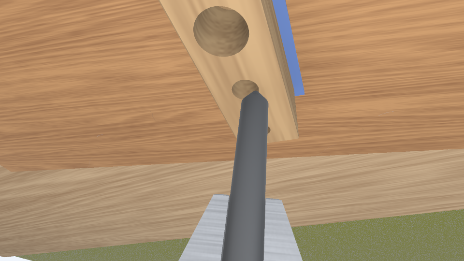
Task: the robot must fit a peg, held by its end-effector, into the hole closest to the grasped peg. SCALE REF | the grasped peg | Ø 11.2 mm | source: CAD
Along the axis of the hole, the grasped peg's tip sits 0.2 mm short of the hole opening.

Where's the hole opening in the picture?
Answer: (245, 90)

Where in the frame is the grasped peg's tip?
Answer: (255, 93)

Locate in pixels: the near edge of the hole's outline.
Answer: (245, 79)

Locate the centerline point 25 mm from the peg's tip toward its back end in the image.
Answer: (252, 139)

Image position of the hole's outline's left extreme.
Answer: (231, 89)

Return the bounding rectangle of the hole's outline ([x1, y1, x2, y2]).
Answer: [231, 79, 258, 99]

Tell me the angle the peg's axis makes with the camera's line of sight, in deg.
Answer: 43

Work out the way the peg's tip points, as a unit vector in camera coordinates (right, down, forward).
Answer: [0.10, -0.77, 0.63]

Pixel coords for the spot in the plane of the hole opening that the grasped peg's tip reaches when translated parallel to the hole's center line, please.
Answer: (255, 92)

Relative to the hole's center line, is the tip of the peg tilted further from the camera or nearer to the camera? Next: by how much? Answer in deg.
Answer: 0°

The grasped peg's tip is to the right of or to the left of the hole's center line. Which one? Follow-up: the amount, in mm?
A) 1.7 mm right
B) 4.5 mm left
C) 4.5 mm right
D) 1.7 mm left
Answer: C

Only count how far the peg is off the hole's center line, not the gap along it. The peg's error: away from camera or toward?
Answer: Away from the camera.

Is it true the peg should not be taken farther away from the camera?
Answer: Yes

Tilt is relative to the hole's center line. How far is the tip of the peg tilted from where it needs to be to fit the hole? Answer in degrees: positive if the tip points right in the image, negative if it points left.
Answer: +2°

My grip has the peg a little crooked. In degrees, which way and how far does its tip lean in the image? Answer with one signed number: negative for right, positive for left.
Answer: -2°
